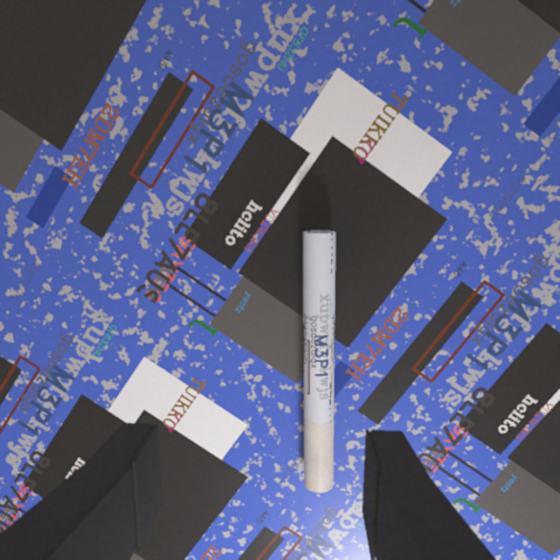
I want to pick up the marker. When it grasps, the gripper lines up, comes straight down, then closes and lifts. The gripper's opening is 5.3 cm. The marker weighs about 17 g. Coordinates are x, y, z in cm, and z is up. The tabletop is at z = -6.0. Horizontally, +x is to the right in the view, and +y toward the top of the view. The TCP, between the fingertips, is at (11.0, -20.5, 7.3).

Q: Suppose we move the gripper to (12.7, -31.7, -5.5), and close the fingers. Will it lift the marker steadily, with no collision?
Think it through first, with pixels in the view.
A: Open fingertips: (265, 511) and (358, 515)
Their height above the table: 0.5 cm
Way in: clear.
Between the pads: nothing. They close 0.9 cm to the side of it.
Answer: No.
